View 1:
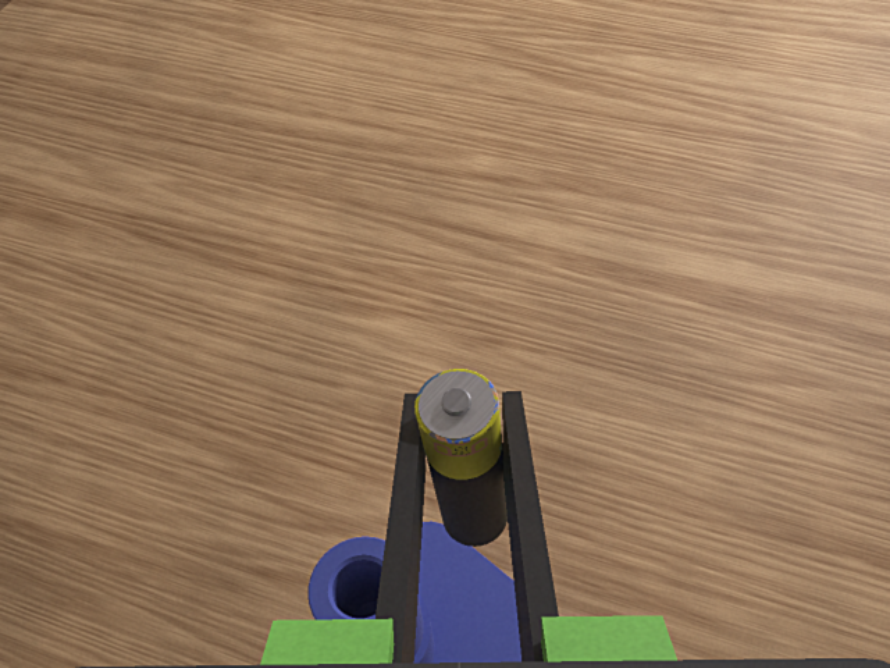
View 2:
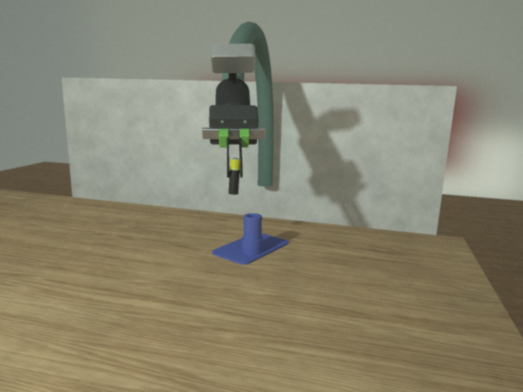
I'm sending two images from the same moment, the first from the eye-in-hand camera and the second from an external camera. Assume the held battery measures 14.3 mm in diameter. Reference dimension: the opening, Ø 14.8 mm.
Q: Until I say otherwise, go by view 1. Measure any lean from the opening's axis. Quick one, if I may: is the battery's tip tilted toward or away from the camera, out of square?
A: Away
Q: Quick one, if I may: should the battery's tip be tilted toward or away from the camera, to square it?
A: Toward
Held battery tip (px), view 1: [475, 515]
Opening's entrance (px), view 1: [361, 587]
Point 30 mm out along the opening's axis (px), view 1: [345, 540]
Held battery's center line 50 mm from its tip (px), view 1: [456, 404]
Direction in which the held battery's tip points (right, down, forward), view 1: [0.09, 0.55, 0.83]
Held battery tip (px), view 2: [233, 193]
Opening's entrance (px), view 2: [252, 215]
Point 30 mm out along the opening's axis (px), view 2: [253, 195]
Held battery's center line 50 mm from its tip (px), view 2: [235, 158]
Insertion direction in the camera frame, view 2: [-0.03, 0.97, 0.25]
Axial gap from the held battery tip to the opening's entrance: 33.4 mm
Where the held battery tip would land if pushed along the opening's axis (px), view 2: [233, 216]
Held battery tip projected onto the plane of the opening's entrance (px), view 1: [476, 570]
